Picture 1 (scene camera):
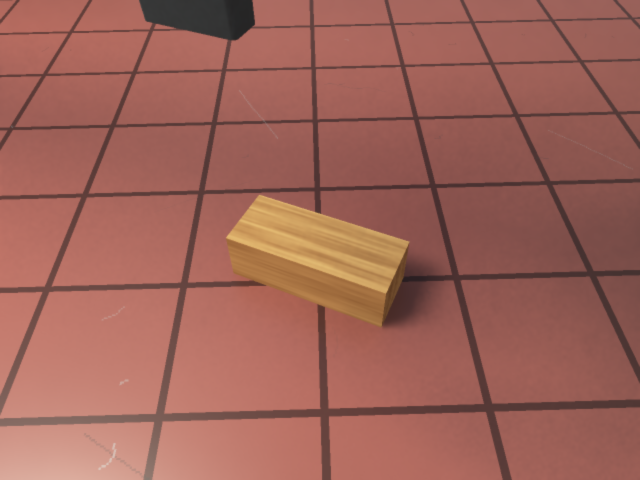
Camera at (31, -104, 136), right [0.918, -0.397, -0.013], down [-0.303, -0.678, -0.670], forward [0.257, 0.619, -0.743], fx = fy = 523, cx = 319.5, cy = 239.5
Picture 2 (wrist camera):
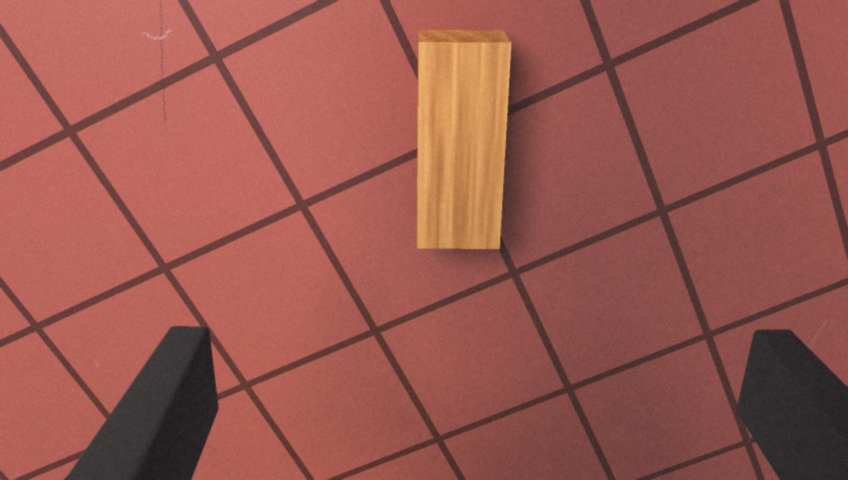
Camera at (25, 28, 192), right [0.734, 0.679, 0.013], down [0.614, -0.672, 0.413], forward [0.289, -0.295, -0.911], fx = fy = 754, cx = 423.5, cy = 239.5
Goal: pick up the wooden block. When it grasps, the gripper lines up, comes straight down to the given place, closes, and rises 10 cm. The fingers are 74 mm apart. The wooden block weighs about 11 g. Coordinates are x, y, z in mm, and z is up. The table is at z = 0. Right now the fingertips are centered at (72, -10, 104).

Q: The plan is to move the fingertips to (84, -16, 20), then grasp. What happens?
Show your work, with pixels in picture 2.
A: Open fingertips: (321, 216) and (619, 218)
Their height above the table: 20 mm
Way in: clear.
Between the pads: nothing. They close 2 mm short of it.
Answer: The fingers miss it, and close on air.

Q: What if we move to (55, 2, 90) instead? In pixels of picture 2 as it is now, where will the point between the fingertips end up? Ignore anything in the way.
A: (444, 199)

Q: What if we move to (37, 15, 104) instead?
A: (410, 66)
